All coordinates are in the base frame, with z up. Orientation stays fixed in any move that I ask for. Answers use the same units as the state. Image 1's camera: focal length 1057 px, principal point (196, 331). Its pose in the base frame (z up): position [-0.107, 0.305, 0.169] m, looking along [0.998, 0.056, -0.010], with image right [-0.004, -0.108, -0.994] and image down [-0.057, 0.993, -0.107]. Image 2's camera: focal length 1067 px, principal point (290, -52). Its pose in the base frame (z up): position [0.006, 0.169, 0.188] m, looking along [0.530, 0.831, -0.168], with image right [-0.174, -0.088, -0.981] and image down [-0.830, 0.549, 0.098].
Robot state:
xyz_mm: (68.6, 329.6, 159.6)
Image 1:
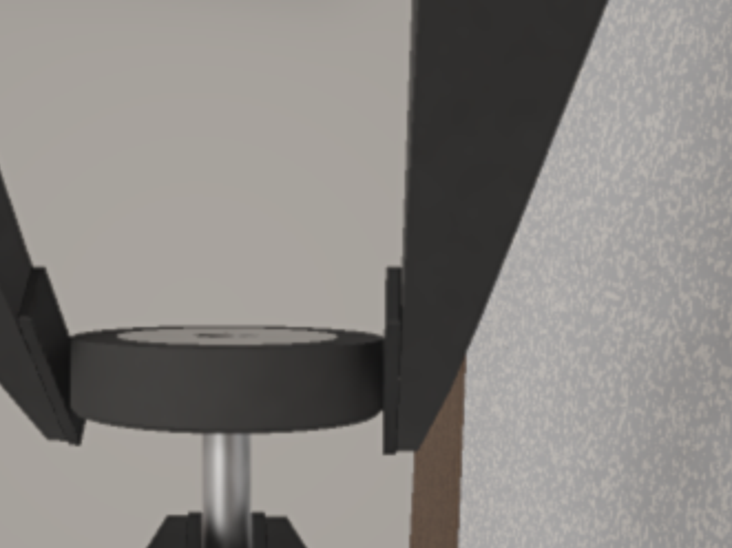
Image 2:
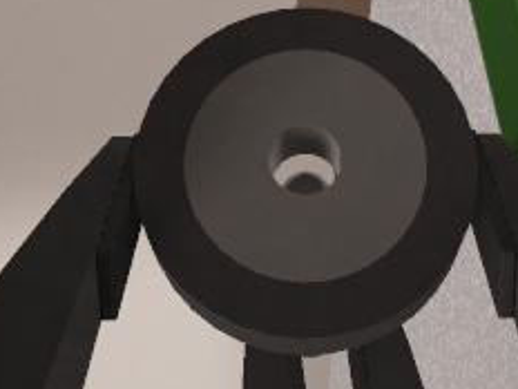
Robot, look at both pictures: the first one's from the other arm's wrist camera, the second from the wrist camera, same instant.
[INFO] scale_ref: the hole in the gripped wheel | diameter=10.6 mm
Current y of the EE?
329.6
